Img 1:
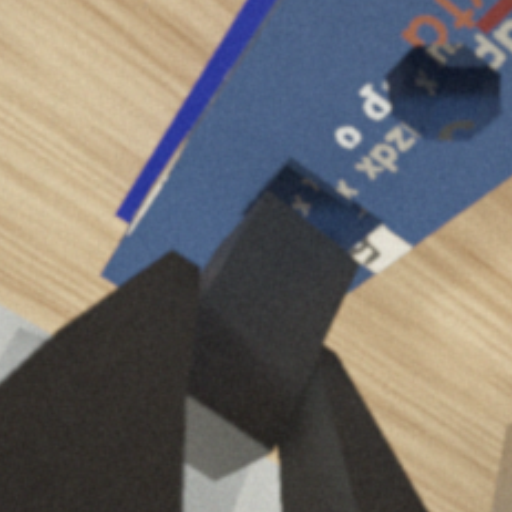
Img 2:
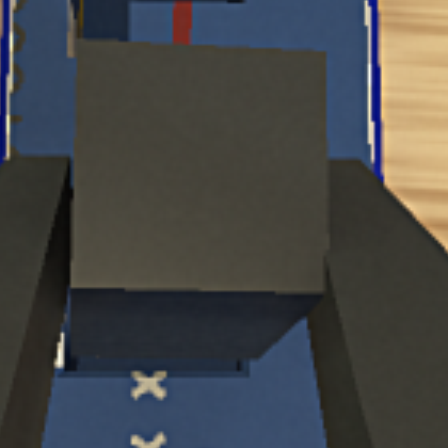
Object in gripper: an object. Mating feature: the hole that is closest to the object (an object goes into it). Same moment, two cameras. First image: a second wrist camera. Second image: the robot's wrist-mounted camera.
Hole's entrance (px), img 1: [308, 221]
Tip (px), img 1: [286, 254]
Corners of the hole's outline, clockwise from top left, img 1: [290, 160], [383, 225], [323, 273], [239, 217]
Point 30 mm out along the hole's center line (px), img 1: [268, 318]
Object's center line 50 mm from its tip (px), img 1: [190, 428]
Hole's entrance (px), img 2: [154, 282]
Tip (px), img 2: [165, 266]
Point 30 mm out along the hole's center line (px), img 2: [147, 234]
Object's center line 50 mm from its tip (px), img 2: [201, 168]
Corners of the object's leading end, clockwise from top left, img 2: [74, 173], [257, 179], [258, 359], [69, 357]
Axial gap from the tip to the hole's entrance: 12.4 mm
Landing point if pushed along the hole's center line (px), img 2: [167, 284]
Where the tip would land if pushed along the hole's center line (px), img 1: [302, 216]

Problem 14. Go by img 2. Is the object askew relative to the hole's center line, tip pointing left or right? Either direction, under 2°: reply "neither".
Left
